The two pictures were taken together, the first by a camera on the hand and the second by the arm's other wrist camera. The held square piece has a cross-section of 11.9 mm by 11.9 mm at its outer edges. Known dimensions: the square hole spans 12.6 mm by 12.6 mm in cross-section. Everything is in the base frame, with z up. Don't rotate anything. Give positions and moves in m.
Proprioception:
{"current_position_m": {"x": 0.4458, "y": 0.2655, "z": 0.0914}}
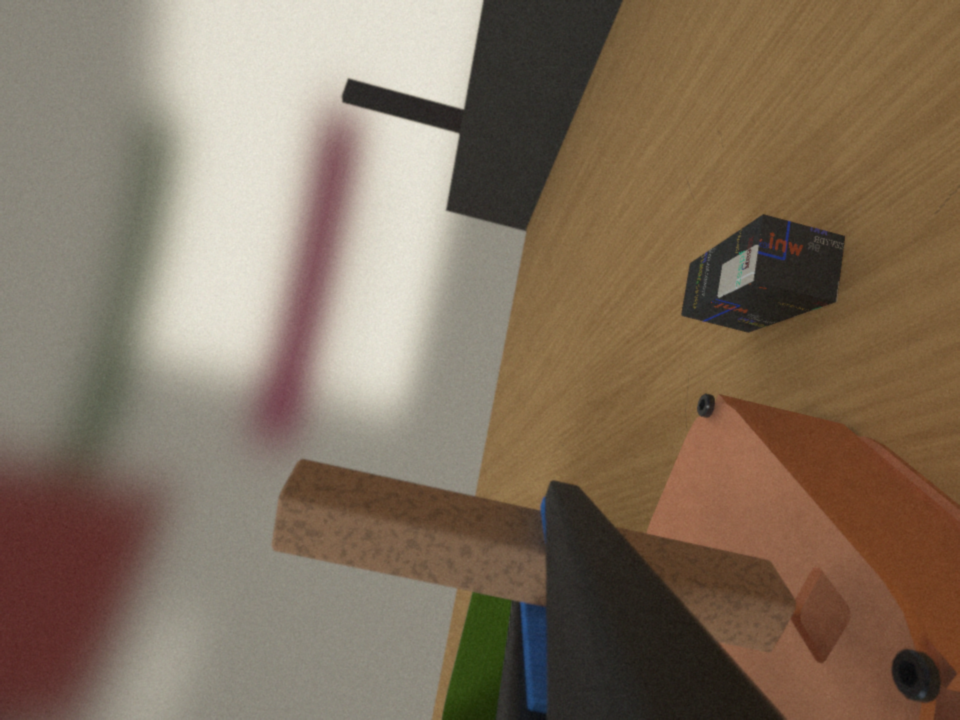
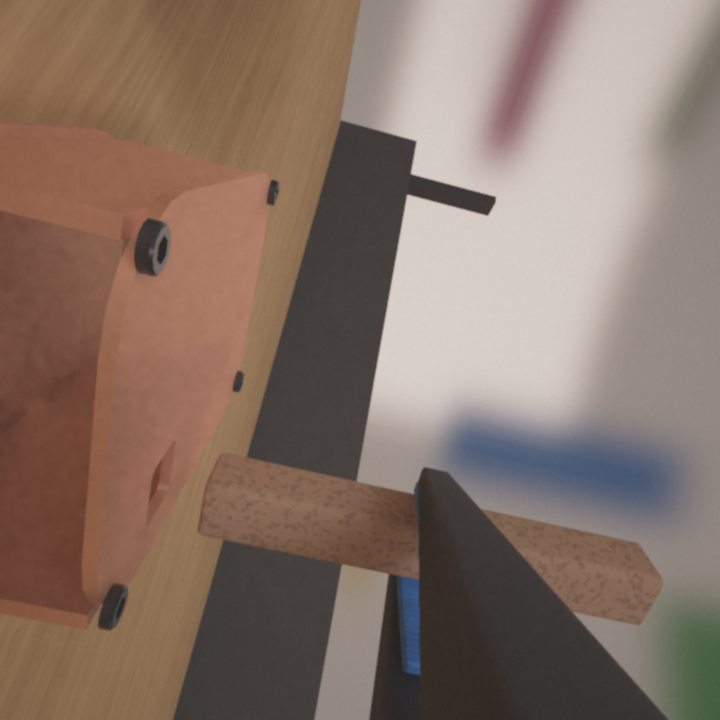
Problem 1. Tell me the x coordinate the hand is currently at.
0.4458 m
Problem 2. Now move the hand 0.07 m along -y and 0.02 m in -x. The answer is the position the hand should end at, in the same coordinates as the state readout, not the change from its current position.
{"x": 0.4258, "y": 0.1955, "z": 0.0914}
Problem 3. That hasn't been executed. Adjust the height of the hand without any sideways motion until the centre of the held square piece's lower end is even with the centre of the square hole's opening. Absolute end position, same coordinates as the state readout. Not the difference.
{"x": 0.4458, "y": 0.2655, "z": 0.0825}
